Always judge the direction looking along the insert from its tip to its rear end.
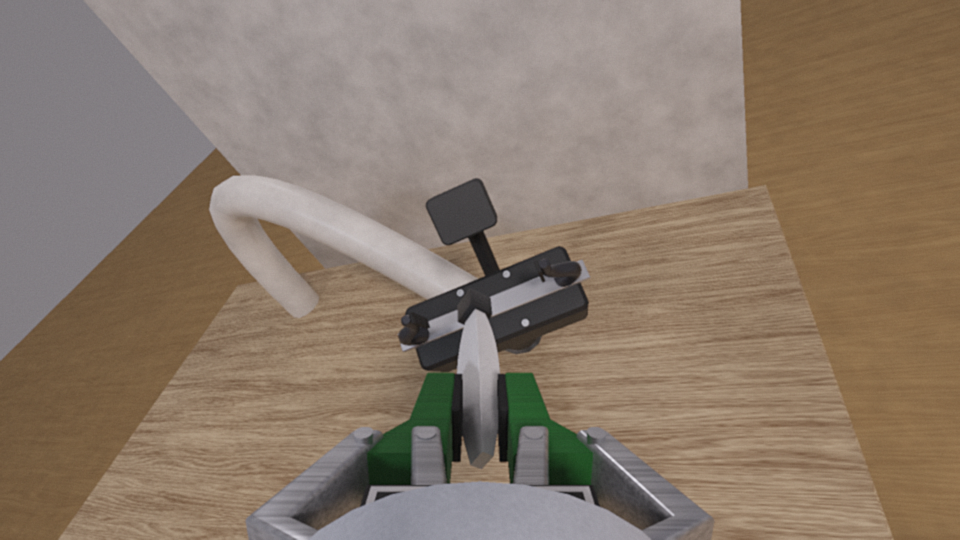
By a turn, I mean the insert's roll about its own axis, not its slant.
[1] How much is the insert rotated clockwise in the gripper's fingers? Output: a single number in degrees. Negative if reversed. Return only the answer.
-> -32
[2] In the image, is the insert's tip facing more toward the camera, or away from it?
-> Away
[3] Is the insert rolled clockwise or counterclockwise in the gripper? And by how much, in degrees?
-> 32° counterclockwise
